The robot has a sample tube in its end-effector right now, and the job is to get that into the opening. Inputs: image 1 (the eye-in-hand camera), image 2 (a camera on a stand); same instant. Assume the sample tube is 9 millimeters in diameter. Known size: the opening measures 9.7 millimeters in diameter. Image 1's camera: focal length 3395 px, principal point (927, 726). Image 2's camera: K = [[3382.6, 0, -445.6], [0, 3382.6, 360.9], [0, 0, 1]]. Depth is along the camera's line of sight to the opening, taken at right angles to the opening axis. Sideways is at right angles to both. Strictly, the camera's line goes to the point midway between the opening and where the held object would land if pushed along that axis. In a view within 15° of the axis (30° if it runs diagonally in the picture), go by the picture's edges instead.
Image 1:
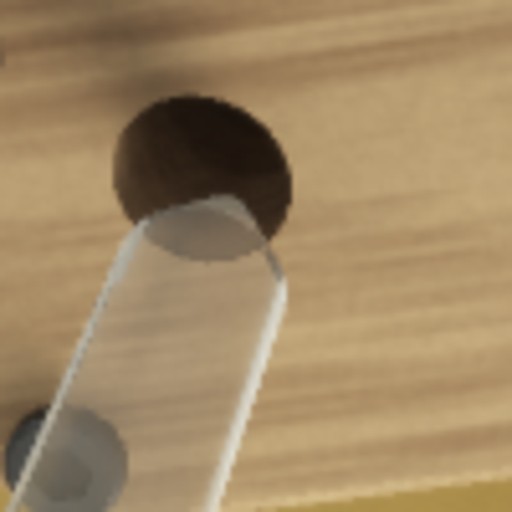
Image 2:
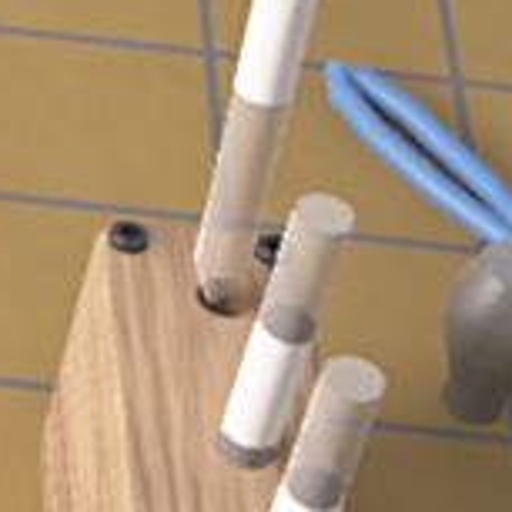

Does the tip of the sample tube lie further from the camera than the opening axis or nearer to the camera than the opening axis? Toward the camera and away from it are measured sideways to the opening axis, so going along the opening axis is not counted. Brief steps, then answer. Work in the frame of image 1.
Image 1: tip at (227, 214), opening at (202, 180)
Image 2: tip at (213, 299), opening at (224, 297)
Let g be the gap along the axis, d the offset away from image 1's camera, and s the offset to the right in image 1
s ≈ 1.9 mm
In image 1 it looks 1.1 mm out along the axis: 0.44 g + 0.9 d - 0.01 s = 1.1
In image 2 it looks -0.8 mm out along the axis: 0.75 g + 0.21 d - 0.63 s = -0.8
Solving: g = 0.2 mm, d = 1.1 mm
Answer: Further
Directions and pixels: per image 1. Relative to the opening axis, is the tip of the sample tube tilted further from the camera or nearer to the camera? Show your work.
Tip at (227, 214)
20 mm back along its center line: (156, 398)
If it were straight, that would be at (156, 381)
The difference has a component of 15.8 px further from the camera
At about 17.61 px/mm, that's 15.8 / 17.61 = 0.9 mm
Its back end leans asin(0.9 / 20) = 3° that way, so its tip points nearer to the camera
Answer: Nearer
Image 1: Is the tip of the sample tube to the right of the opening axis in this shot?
Yes
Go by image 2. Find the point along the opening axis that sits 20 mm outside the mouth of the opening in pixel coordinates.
(252, 210)
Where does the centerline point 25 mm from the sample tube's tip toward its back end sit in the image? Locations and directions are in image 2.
(240, 187)
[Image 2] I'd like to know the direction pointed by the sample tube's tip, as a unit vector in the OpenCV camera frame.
[-0.04, 0.71, 0.70]
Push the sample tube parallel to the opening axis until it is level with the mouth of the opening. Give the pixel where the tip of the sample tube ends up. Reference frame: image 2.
(212, 300)
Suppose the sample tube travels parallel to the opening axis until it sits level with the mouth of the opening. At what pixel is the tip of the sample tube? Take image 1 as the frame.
(227, 212)
